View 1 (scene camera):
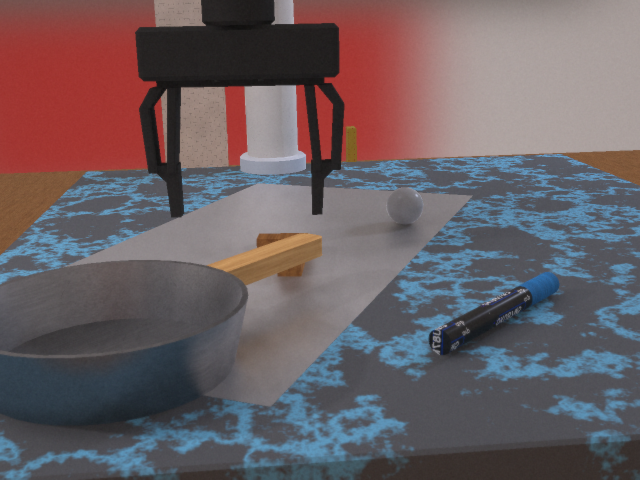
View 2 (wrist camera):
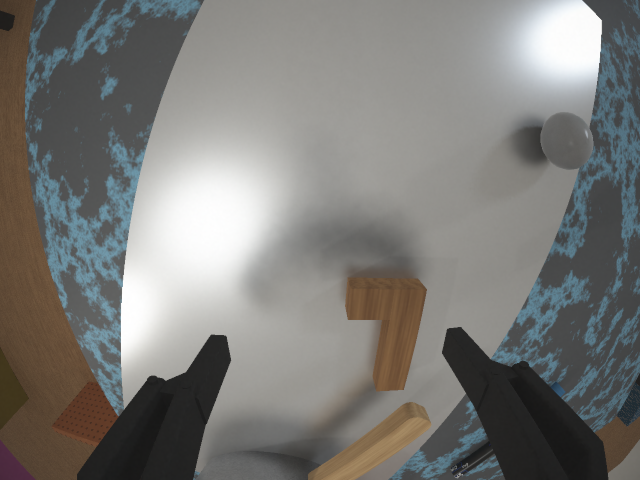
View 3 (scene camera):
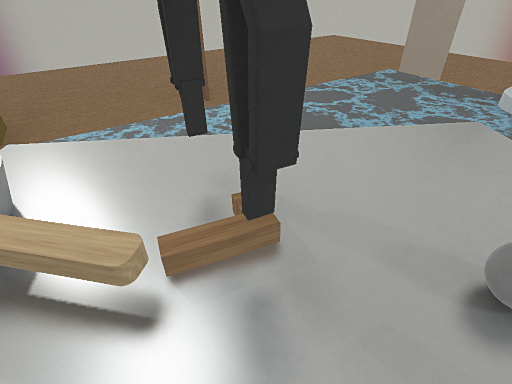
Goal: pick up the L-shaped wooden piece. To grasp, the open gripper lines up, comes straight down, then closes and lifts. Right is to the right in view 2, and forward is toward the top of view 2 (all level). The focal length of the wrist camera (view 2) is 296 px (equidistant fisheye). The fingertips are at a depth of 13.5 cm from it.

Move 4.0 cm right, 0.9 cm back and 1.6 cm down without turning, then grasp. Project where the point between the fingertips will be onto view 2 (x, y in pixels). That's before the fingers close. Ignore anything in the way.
[407, 342]

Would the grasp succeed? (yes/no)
no
